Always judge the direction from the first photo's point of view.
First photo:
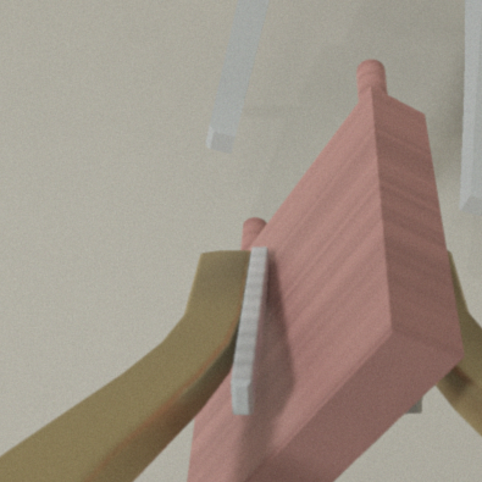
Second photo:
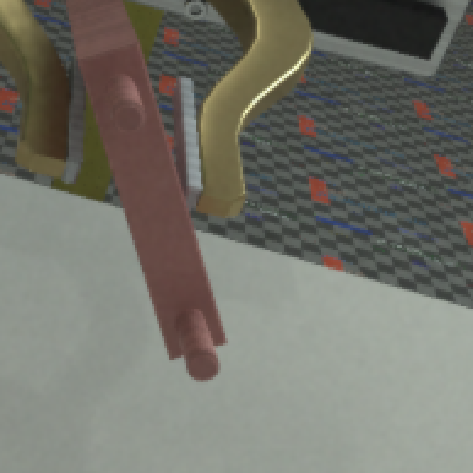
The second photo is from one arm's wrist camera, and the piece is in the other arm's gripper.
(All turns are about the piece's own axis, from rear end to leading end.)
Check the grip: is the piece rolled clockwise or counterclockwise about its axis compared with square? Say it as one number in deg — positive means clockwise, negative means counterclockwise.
31.8
